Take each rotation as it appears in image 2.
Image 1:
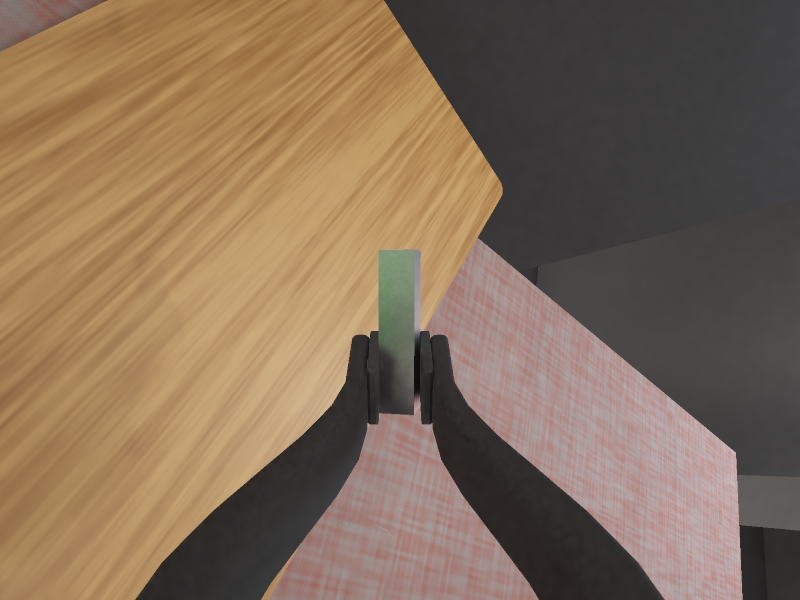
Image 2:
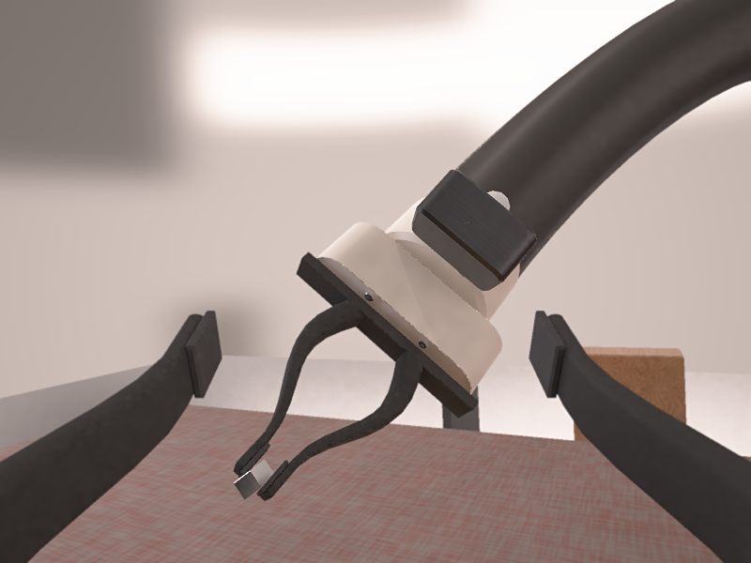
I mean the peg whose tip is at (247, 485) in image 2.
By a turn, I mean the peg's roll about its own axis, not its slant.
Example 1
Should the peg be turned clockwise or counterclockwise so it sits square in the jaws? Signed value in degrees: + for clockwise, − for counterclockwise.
-12
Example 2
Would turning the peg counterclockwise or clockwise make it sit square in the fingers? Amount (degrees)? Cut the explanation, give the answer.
Counterclockwise, 12°
